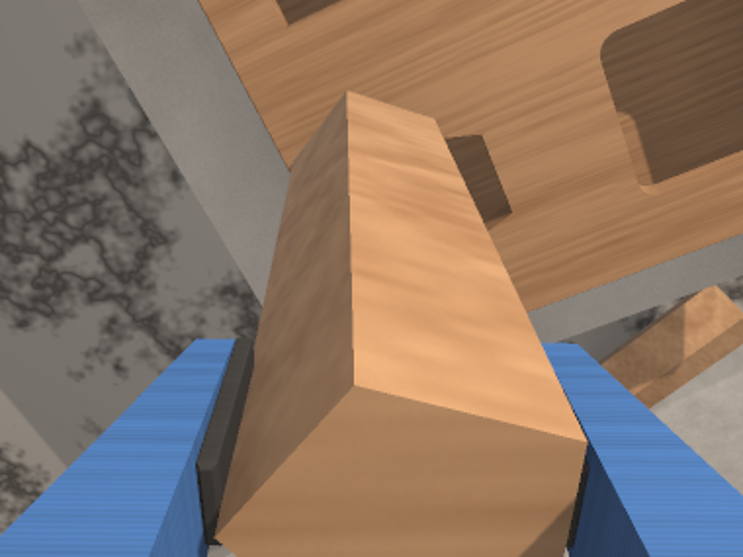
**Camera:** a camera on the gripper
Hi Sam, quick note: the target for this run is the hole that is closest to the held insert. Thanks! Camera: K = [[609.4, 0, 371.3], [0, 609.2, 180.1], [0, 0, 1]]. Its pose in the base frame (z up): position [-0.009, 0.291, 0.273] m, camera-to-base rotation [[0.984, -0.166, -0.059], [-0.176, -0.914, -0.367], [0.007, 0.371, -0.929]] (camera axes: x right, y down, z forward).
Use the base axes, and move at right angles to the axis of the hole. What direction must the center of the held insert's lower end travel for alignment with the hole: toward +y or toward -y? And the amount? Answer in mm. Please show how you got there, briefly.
Move to the right ≈ 15.1 mm, along [1.00, -0.02, 0.00]
Move further from the camera ≈ 12.6 mm, along [-0.02, -1.00, 0.00]
y: 15.1 × -0.02 + 12.6 × -1.0 = -12.9 mm
Answer: 12.9 mm -y
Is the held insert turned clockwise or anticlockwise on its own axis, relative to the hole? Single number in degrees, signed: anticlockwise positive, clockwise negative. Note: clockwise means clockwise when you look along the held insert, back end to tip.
-25
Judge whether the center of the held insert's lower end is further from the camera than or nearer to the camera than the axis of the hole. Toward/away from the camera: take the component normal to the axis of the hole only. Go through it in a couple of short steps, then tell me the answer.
Tip at (370, 161), hole at (438, 198)
Gap along the axis ≈ 0.9 mm
Pushed straight in, it lands at (370, 160)
Its miss has a component of 47.9 px nearer to the camera
Scale that way ≈ 3.79 px/mm
Offset = 47.9 / 3.79 = 12.6 mm
Answer: nearer
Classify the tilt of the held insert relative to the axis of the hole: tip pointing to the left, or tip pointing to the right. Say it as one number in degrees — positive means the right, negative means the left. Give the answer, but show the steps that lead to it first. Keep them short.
Tip at (370, 161)
50 mm back along its center line: (382, 270)
If it were straight, that would be at (371, 266)
The difference has a component of 10.4 px to the right
At about 6.09 px/mm, that's 10.4 / 6.09 = 1.7 mm
Its back end leans asin(1.7 / 50) = 2° that way, so its tip points to the left
Answer: -2
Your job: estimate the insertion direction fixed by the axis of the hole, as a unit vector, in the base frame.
[0.00, 0.00, -1.00]
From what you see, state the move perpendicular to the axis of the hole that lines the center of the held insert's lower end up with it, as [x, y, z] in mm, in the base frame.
[14.9, -12.9, 0.0]
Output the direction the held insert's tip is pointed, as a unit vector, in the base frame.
[-0.03, 0.02, -1.00]
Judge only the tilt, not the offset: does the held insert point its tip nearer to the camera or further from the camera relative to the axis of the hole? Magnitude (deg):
1° nearer
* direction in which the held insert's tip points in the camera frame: [-0.04, -0.39, 0.92]
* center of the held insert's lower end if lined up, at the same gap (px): (438, 199)
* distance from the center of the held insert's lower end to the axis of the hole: 19.7 mm
